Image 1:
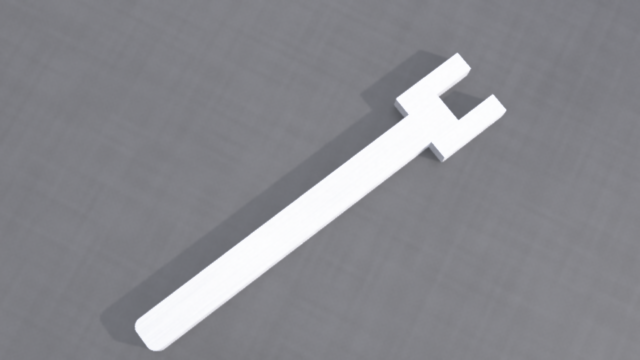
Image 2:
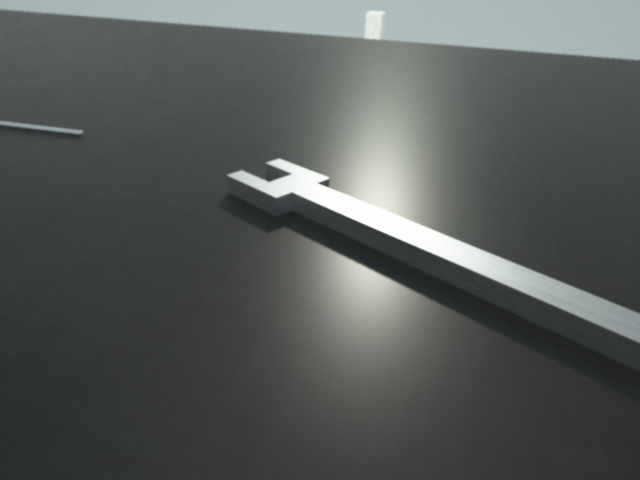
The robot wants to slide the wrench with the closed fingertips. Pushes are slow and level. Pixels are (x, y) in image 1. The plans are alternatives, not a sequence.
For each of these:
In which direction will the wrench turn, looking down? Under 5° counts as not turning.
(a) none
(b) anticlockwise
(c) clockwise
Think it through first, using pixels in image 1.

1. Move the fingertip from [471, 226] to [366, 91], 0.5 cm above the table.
Center of mass: [333, 195]
Looking along the push, its line passes 4.1 cm right of the center of mass.
Pushing on the right turns it counterclockwise.
Answer: b

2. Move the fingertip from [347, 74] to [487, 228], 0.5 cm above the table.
Center of mass: [333, 195]
Looking along the push, its line passes 4.2 cm left of the center of mass.
Pushing on the left turns it clockwise.
Answer: c

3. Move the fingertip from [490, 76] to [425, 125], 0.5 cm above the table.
Center of mass: [333, 195]
The line of the push goes through the center of mass.
That leaves almost no lever to turn it.
Answer: a
